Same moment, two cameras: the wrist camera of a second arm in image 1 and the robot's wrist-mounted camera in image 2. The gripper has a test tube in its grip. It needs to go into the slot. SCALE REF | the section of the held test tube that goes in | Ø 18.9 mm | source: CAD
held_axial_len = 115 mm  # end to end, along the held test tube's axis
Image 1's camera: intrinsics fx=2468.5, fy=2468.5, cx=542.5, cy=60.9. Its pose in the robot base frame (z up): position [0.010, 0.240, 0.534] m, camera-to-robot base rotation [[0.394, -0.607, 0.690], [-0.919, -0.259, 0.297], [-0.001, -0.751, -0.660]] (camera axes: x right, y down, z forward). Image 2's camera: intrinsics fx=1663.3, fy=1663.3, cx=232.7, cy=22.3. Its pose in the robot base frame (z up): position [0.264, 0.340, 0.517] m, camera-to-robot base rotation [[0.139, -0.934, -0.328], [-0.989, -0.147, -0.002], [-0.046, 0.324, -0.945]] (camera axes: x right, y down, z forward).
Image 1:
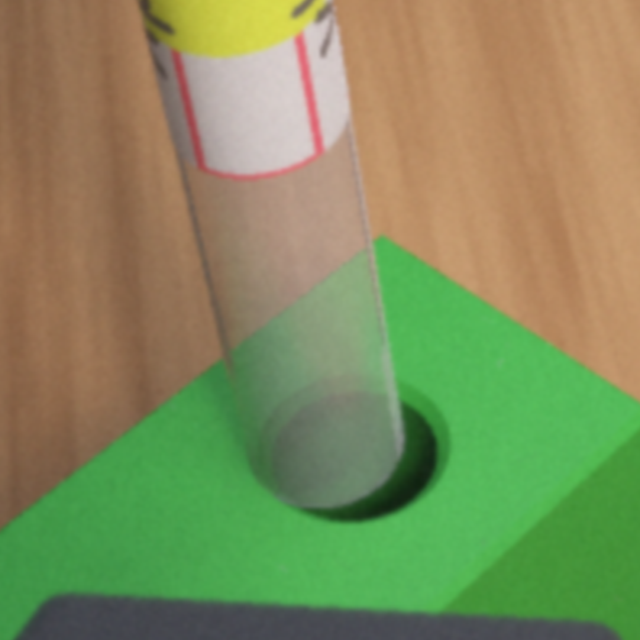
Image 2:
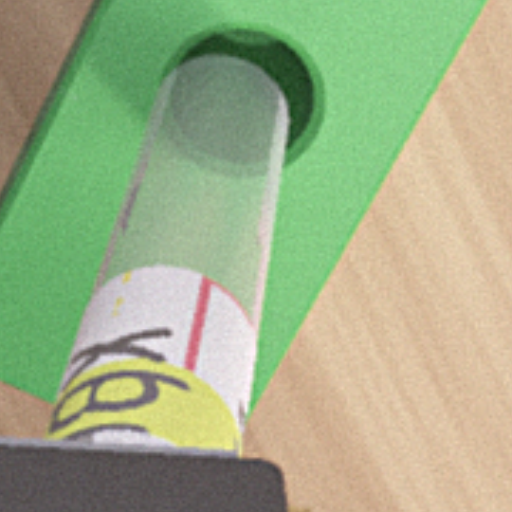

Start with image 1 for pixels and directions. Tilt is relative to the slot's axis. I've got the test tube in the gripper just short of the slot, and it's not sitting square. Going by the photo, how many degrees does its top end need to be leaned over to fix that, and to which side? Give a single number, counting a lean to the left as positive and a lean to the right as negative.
-4°

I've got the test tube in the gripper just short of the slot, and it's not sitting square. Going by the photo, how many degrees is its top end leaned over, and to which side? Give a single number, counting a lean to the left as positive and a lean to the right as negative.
4°

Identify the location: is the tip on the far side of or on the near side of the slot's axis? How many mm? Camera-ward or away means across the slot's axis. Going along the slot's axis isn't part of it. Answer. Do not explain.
near side, 0.5 mm

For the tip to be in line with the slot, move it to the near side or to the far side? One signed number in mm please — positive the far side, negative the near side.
0.5
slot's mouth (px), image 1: [354, 446]
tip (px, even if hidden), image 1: [326, 448]
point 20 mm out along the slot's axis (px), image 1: [345, 334]
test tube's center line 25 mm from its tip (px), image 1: [299, 313]
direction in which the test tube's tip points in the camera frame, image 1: [0.06, 0.72, 0.69]
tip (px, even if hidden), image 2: [220, 114]
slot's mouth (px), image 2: [241, 101]
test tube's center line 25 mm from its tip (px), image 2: [200, 200]
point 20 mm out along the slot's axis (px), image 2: [235, 158]
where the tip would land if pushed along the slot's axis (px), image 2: [221, 112]
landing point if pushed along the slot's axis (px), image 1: [326, 452]

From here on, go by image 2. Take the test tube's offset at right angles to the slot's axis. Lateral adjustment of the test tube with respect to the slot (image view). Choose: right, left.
Right

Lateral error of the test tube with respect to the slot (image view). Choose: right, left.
Left
